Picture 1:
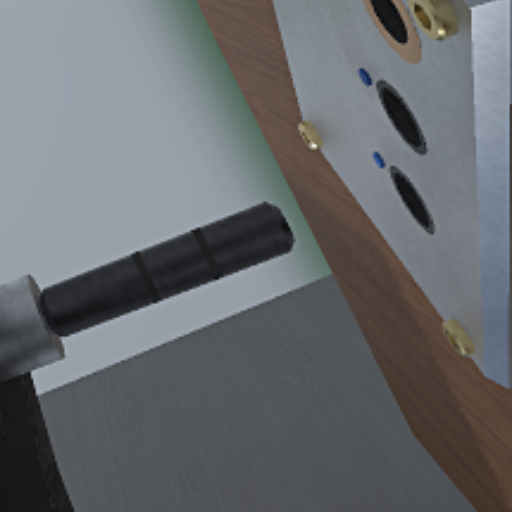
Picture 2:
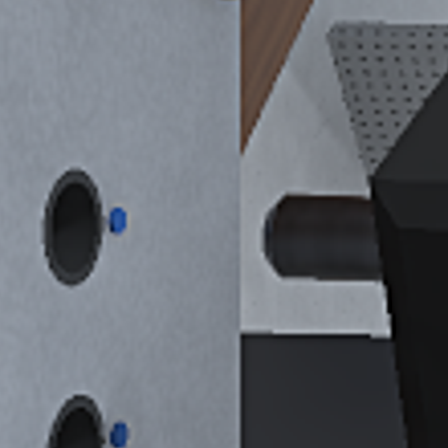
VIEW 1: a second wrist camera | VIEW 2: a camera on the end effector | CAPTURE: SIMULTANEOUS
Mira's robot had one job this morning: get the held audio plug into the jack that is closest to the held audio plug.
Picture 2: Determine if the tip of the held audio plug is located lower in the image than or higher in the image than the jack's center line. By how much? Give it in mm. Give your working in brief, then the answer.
Tip at (273, 235), jack at (73, 227)
Gap along the axis ≈ 13.0 mm
Pushed straight in, it lands at (95, 231)
Its miss has a component of 3.3 px toward the bottom of the picture
Scale that way ≈ 13.69 px/mm
Offset = 3.3 / 13.69 = 0.2 mm
Final answer: 0.2 mm lower
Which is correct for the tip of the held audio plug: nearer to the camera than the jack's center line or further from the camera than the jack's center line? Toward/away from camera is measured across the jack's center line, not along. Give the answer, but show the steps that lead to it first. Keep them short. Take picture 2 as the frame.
Picture 2: tip at (273, 235), jack at (73, 227)
Picture 1: tip at (285, 223), jack at (411, 199)
Let g be the gap along the axis, d the offset away from picture 2's camera, and s the offset downward in picture 2
s ≈ 0.2 mm
In picture 2 it looks 13.0 mm out along the axis: 0.9 g + 0.44 d = 13.0
In picture 1 it looks -3.0 mm across the axis (down is positive): -0.93 d - 0.38 s = -3.0
Solving: g = 12.9 mm, d = 3.1 mm
Final answer: Further
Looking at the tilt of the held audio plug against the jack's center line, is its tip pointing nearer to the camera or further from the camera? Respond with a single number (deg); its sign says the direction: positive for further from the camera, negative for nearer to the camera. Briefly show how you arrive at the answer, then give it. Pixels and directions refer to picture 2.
If it were straight, the held audio plug would be seen about 69° from end-on
It's seen about 71° from end-on
Its tail end leans 71 - 69 = 2° further from the camera, so its tip points nearer to the camera
Final answer: -2
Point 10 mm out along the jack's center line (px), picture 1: (324, 236)
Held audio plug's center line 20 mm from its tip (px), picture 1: (123, 286)
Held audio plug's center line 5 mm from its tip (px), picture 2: (342, 238)
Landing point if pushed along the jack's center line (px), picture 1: (395, 176)
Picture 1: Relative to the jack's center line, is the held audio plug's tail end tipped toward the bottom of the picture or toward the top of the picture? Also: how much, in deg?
2 degrees up
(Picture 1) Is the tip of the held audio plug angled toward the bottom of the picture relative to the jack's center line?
Yes
